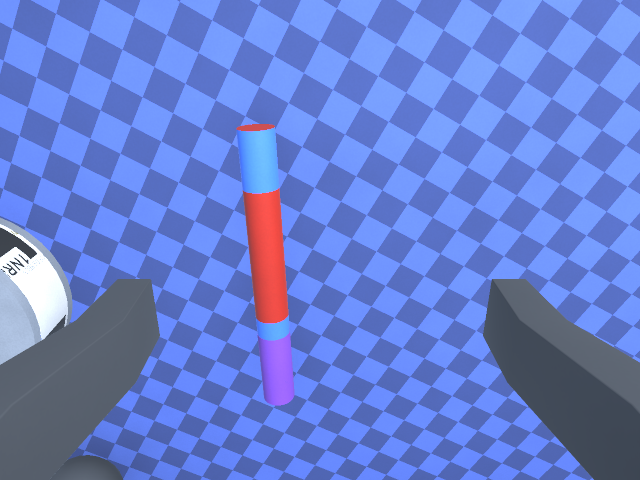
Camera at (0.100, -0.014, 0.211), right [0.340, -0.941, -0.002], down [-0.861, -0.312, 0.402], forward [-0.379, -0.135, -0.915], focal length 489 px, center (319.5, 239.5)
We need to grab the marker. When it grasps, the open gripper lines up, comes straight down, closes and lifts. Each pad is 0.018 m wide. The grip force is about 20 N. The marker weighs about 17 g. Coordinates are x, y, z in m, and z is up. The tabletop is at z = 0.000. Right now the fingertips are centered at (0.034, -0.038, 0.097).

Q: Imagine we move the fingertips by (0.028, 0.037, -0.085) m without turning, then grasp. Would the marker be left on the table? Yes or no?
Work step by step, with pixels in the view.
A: Open fingertips: (143, 111) and (369, 111)
Their height above the table: 0.013 m
Way in: clear.
The fingers overlap it by 0.003 m from their tips.
They meet a corner or a slope.
That's too steep for friction to hold.
Answer: Yes

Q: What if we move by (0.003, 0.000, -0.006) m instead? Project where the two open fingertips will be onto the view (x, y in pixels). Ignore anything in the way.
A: (165, 287) and (485, 287)

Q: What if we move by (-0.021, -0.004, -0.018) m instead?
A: (170, 335) and (449, 335)

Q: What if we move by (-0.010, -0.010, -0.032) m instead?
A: (206, 291) and (469, 291)

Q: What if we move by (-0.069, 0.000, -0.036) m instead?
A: (146, 401) and (375, 401)

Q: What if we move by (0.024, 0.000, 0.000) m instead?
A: (175, 233) and (530, 233)

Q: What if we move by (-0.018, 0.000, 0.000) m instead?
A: (142, 358) and (458, 358)

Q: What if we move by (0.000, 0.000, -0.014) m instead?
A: (171, 284) and (474, 284)
